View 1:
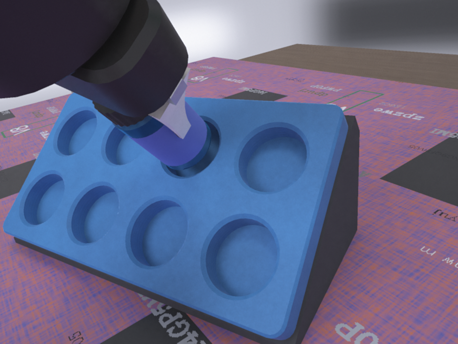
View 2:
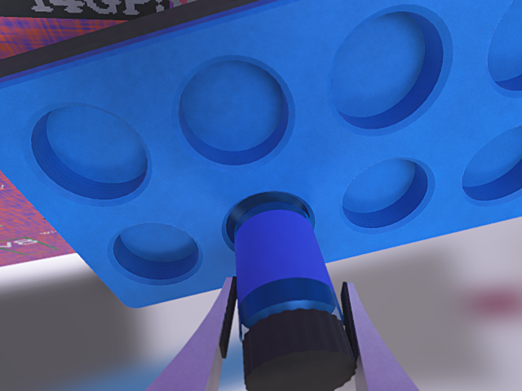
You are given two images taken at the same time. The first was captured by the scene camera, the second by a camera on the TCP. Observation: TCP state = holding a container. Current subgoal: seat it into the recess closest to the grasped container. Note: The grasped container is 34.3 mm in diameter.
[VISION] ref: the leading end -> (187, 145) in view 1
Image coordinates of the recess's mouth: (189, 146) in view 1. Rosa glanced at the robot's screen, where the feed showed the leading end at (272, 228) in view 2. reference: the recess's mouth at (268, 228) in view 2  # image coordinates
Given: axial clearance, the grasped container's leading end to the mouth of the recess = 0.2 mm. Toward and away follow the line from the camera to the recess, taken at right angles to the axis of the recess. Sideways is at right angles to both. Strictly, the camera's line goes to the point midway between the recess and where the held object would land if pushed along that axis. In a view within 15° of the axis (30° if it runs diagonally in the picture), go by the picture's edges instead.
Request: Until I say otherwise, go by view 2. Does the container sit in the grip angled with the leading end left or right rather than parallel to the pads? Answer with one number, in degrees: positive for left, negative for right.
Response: 11.1
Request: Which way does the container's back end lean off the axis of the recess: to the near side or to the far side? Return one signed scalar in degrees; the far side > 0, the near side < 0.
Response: 0.0
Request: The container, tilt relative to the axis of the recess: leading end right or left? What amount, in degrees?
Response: 0.0 degrees
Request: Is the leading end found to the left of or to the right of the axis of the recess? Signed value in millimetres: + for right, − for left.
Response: 1
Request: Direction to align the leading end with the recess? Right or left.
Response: Left
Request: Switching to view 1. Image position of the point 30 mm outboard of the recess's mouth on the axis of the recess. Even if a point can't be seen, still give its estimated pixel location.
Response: (161, 120)
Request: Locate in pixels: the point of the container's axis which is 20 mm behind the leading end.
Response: (169, 128)
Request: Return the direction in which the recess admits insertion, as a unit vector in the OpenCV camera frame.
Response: [0.43, 0.41, 0.81]
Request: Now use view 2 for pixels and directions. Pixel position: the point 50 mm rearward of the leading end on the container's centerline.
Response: (292, 335)
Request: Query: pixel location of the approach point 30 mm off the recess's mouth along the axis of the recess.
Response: (278, 283)
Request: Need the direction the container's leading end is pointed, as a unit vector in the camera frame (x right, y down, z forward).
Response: [-0.10, -0.60, 0.79]
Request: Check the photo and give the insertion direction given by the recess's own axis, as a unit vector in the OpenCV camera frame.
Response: [-0.10, -0.60, 0.79]
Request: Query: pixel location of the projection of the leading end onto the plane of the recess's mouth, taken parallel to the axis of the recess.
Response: (272, 228)
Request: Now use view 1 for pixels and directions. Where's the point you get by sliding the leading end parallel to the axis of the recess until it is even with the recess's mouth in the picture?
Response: (187, 145)
